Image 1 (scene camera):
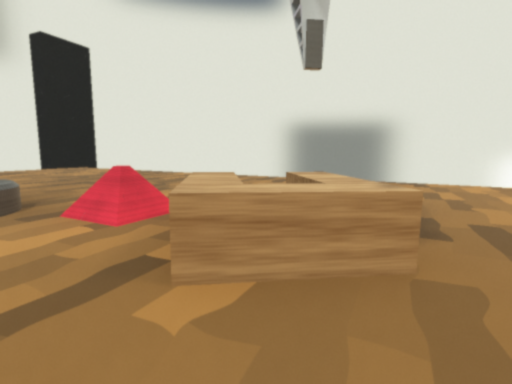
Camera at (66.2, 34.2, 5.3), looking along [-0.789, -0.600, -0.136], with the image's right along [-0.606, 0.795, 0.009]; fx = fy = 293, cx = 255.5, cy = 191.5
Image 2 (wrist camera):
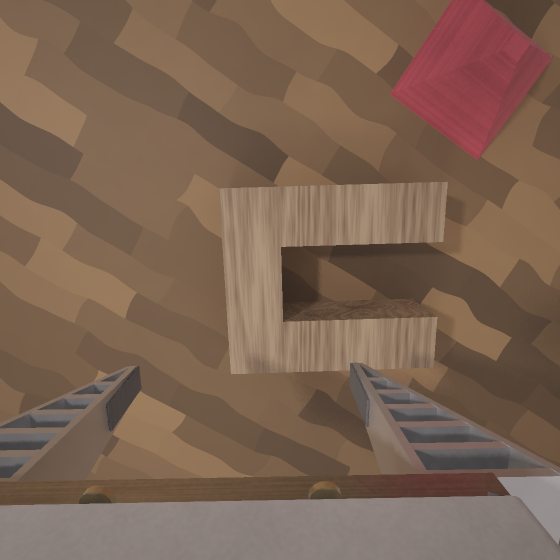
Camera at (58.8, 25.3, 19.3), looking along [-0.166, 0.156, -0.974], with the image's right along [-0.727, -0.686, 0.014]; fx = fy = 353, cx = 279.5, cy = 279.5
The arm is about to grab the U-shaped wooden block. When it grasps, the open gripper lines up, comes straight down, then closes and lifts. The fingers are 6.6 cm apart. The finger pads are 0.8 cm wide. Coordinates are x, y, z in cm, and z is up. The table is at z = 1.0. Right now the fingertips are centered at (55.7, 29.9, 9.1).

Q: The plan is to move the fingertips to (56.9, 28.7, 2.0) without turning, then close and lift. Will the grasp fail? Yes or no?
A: No

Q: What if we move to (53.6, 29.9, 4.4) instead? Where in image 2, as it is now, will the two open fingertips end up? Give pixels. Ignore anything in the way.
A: (215, 353) and (359, 351)

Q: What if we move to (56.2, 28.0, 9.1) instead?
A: (168, 326) and (384, 323)

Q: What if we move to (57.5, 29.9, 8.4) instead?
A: (106, 331) and (307, 329)

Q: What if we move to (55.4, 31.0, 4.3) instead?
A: (172, 344) and (316, 342)

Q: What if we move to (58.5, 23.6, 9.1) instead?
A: (206, 159) and (446, 157)

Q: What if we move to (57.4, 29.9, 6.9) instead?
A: (126, 317) and (304, 315)
